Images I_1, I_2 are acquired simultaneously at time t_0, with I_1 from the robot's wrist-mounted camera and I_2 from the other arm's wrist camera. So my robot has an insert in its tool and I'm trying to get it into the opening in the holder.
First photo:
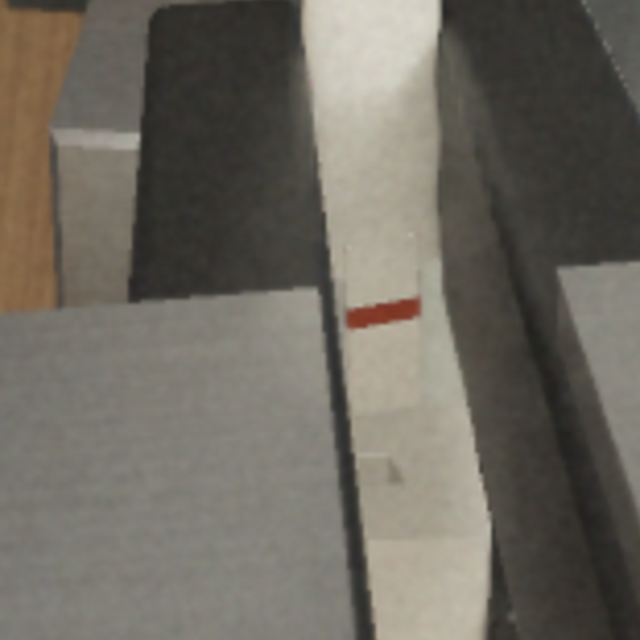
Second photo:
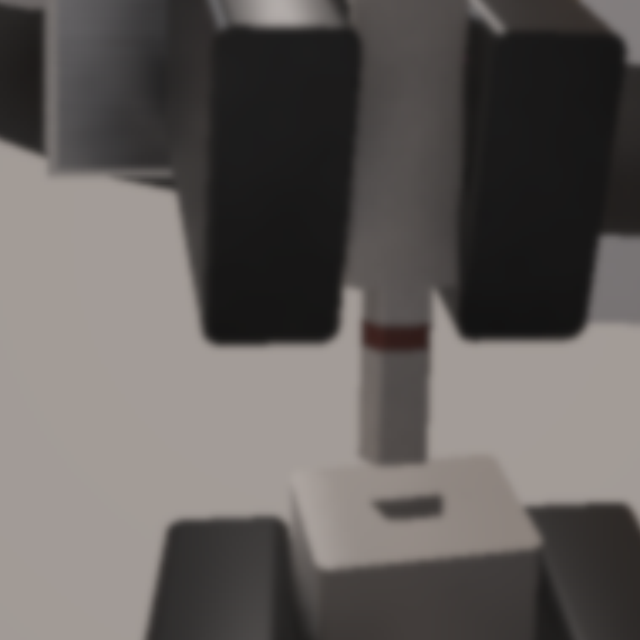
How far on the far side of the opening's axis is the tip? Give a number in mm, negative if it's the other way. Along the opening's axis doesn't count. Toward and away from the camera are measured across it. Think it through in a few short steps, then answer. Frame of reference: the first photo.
The first photo: tip at [382, 396], opening at [362, 469]
The second photo: tip at [396, 460], opening at [411, 507]
Let g be the gap along the axis, d the offset away from the first photo's camera, and s the offset to the right in the first photo
s ≈ 1.3 mm
In the first photo it looks 4.8 mm out along the axis: 0.78 g + 0.62 d = 4.8
In the second photo it looks 3.4 mm out along the axis: 0.86 g - 0.51 d - 0.06 s = 3.4
Solving: g = 4.9 mm, d = 1.5 mm
Answer: 1.5
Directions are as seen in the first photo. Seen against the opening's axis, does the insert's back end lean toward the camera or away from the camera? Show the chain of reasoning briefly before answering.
If it were straight, the insert would be seen about 53° from end-on
It's seen about 41° from end-on
Its back end leans 53 - 41 = 12° toward the camera, so its tip points away from the camera
Answer: Toward
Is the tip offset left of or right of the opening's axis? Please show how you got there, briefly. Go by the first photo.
Tip at [382, 396], opening at [362, 469]
Gap along the axis ≈ 4.9 mm
Pushed straight in, it lands at [381, 455]
Its miss has a component of 18.6 px right
Scale that way ≈ 14.01 px/mm
Offset = 18.6 / 14.01 = 1.3 mm
Answer: Right
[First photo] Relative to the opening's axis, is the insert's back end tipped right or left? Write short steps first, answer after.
Tip at [382, 396]
30 mm back along its center line: [372, 61]
If it were straight, that would be at [392, 8]
The difference has a component of 18.8 px left
At about 15.3 px/mm, that's 18.8 / 15.3 = 1.2 mm
Its back end leans asin(1.2 / 30) = 2° that way, so its tip points right
Answer: Left
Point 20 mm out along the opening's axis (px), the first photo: [367, 219]
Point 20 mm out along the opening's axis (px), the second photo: [415, 261]
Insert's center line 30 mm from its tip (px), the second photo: [408, 48]
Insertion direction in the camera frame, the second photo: [0.00, 0.93, 0.35]
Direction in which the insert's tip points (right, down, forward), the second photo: [-0.03, 0.99, 0.15]
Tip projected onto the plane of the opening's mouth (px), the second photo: [395, 519]
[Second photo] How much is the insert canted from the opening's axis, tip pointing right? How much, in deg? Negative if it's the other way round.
-1
